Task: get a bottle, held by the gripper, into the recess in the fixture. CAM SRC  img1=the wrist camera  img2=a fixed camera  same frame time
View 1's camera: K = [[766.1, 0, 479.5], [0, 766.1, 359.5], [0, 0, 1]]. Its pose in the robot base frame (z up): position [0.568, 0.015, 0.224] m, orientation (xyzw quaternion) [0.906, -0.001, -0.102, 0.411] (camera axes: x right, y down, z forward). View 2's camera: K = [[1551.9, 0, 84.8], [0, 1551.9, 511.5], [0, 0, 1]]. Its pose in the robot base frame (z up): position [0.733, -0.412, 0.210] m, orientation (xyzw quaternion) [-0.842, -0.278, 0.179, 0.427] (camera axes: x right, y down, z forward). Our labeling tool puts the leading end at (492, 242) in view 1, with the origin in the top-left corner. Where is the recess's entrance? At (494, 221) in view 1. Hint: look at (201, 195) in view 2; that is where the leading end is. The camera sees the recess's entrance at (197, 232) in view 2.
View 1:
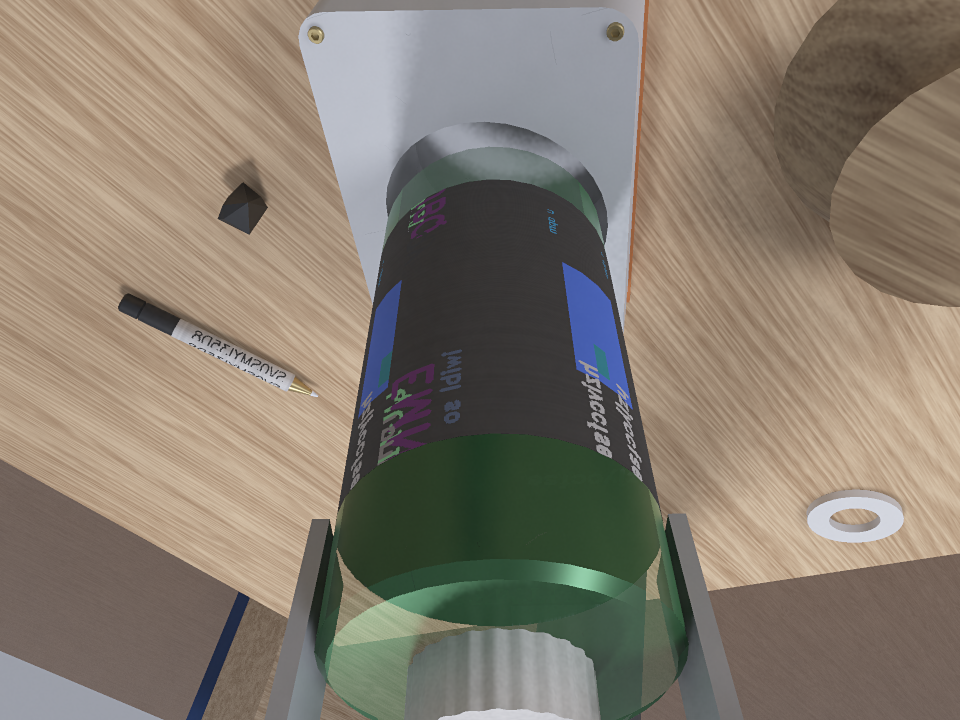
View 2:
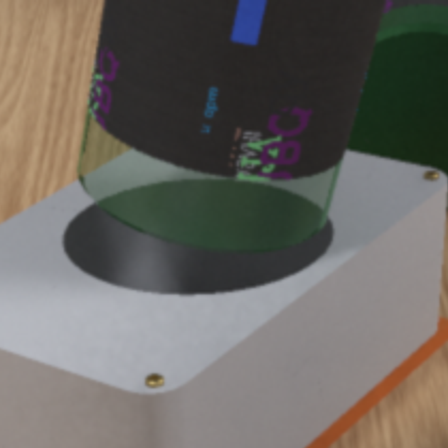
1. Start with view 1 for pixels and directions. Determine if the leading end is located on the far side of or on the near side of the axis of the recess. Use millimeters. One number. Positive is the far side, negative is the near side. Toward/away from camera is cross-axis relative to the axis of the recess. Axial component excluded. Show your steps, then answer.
View 1: leading end at (492, 242), recess at (494, 221)
View 2: leading end at (201, 195), recess at (197, 232)
Let g be the gap along the axis, d the offset away from view 1's camera, and s the offset to the right in view 1
s ≈ 1.0 mm
In view 1 it looks 5.8 mm out along the axis: 0.64 g + 0.77 d = 5.8
In view 2 it looks 8.8 mm out along the axis: 0.91 g - 0.26 d - 0.33 s = 8.8
Solving: g = 9.8 mm, d = -0.7 mm
Final answer: -0.7
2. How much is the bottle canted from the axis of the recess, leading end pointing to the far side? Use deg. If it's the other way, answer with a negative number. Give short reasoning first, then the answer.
If it were straight, the bottle would be seen about 41° from end-on
It's seen about 33° from end-on
Its back end leans 41 - 33 = 8° to the near side, so its leading end points to the far side
Final answer: 8
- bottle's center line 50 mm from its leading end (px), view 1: (495, 359)
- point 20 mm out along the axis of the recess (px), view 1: (482, 266)
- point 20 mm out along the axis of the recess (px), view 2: (195, 155)
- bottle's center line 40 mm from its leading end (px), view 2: (236, 34)
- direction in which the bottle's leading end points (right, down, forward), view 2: [-0.15, 0.79, 0.59]
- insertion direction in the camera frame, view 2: [0.06, 0.82, 0.57]
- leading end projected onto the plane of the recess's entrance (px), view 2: (201, 233)
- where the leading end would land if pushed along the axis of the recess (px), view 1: (498, 221)
